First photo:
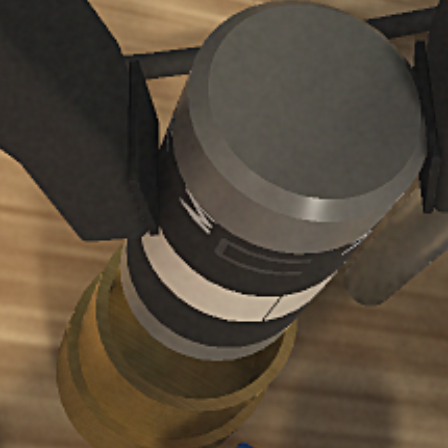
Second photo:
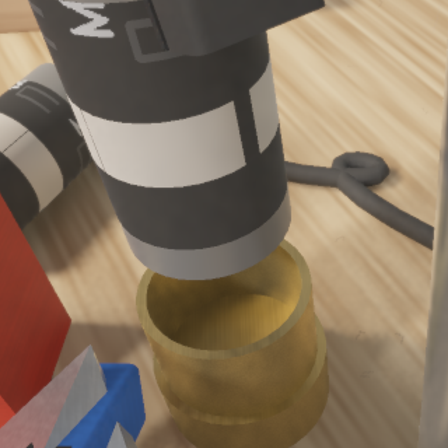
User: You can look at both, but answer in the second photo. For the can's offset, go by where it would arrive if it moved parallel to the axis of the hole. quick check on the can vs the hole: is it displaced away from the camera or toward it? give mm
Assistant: away from the camera, 1.6 mm
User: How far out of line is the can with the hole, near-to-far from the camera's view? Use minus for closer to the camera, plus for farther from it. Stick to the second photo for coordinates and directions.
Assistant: +1.6 mm
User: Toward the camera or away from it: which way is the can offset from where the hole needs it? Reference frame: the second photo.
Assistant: Away
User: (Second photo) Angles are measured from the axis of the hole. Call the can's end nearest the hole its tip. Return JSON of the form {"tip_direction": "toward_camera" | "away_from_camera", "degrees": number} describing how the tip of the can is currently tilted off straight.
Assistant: {"tip_direction": "toward_camera", "degrees": 2}
